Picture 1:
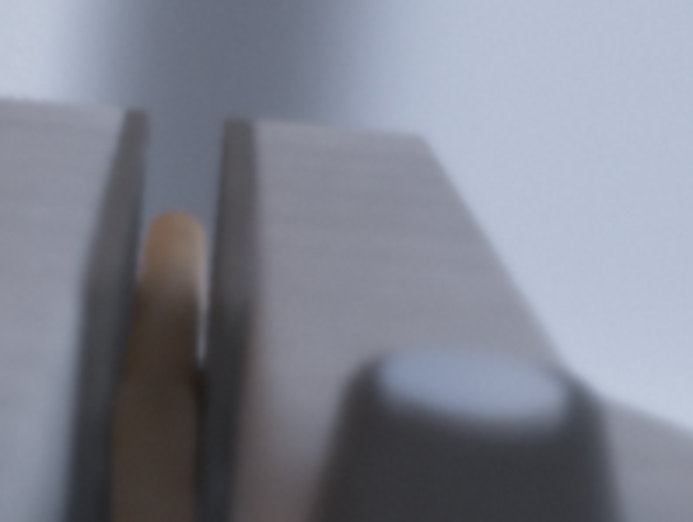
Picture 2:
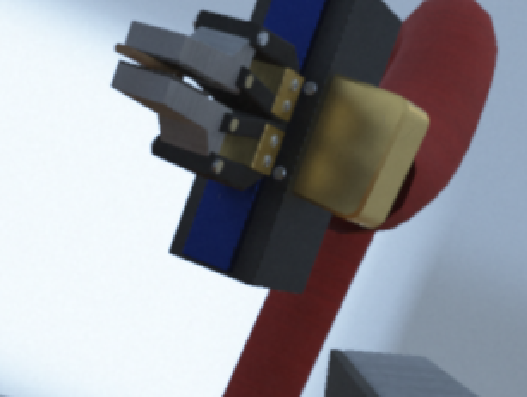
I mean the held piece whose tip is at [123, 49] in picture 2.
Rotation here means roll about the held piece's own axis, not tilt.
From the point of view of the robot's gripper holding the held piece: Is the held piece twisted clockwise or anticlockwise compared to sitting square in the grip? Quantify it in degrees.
4.0 degrees anticlockwise

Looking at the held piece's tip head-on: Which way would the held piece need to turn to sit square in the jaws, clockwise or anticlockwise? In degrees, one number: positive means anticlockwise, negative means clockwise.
+4.0

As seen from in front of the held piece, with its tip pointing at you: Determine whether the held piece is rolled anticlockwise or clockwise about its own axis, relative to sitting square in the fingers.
Clockwise
